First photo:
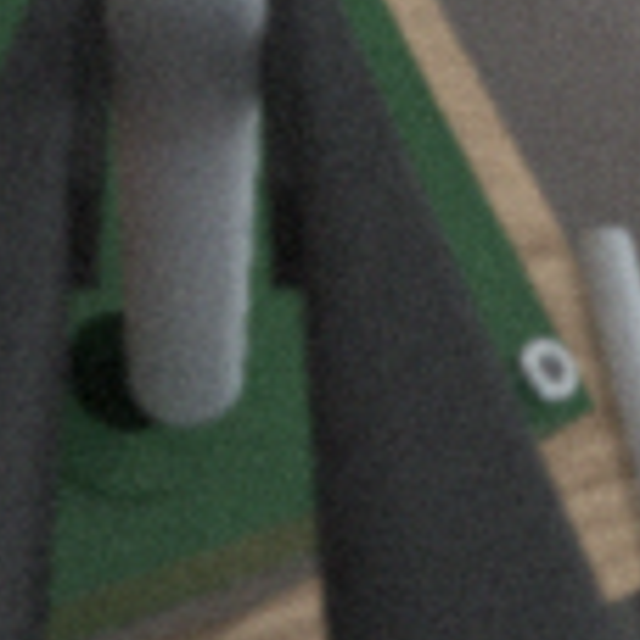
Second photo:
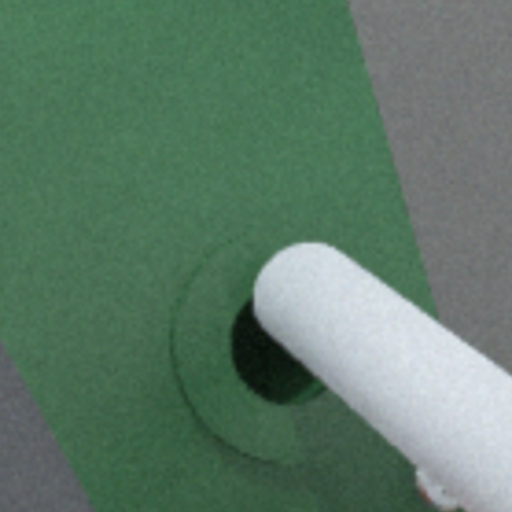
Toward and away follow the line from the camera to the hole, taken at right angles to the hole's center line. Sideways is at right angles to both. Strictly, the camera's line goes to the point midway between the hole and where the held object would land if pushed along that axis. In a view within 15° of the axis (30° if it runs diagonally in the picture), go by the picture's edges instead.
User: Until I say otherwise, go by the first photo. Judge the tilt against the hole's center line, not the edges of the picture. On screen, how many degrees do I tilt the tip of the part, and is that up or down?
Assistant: 18°, up
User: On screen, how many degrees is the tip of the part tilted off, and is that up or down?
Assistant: 18°, down
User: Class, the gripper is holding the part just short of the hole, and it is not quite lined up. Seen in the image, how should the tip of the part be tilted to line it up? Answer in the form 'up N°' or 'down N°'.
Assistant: up 18°
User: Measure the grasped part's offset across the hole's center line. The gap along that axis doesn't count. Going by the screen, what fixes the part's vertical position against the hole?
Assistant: Bring it higher
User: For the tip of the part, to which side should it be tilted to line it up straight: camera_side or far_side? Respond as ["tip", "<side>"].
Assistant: ["tip", "camera_side"]
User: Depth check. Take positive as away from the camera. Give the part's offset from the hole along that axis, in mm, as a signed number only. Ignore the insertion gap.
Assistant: +3.6
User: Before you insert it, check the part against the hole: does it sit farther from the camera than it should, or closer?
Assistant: Farther
